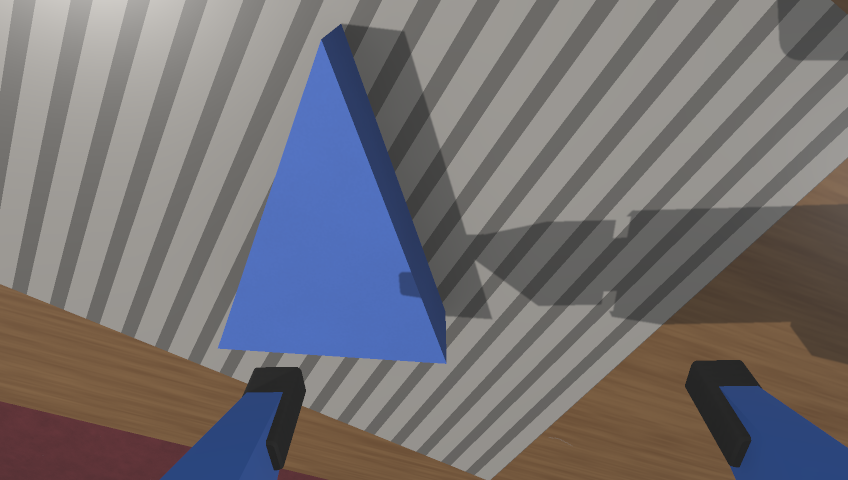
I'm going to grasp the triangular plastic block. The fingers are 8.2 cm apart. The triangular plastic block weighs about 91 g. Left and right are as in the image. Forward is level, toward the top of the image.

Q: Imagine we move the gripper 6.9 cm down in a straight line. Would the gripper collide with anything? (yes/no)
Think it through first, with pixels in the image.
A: Path of the gripper's tip: (492, 376) to (472, 223)
Height above the table: 7.0 cm to 0.2 cm
After 4.3 cm, a finger hits the triangular plastic block at (333, 258).
Answer: yes
